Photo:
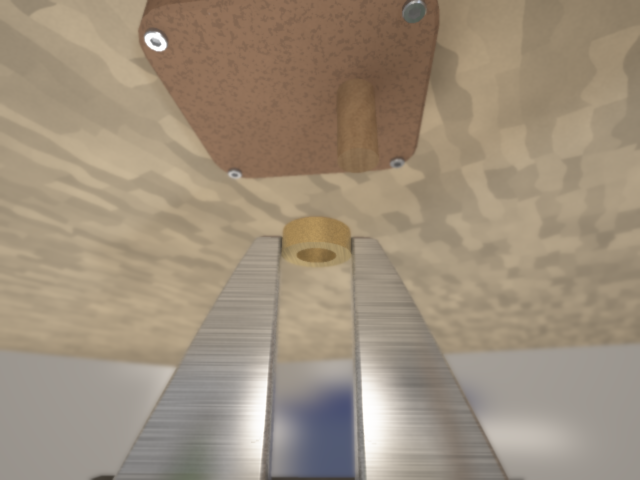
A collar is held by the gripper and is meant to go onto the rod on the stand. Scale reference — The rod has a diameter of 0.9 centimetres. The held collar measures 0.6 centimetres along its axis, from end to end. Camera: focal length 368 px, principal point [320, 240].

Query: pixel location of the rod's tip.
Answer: [358, 161]
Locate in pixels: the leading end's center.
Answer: [316, 231]
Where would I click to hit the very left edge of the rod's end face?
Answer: [337, 161]
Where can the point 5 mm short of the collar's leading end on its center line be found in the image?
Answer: [316, 250]
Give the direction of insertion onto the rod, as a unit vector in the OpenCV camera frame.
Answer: [0.01, -0.91, 0.41]
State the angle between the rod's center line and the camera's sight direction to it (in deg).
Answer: 54°
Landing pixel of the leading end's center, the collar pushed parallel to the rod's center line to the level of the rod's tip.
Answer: [317, 197]
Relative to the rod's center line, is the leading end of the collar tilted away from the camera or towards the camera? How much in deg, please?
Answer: 0°
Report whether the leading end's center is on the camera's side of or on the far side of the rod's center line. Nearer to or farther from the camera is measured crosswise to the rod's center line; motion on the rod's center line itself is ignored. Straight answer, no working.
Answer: far side
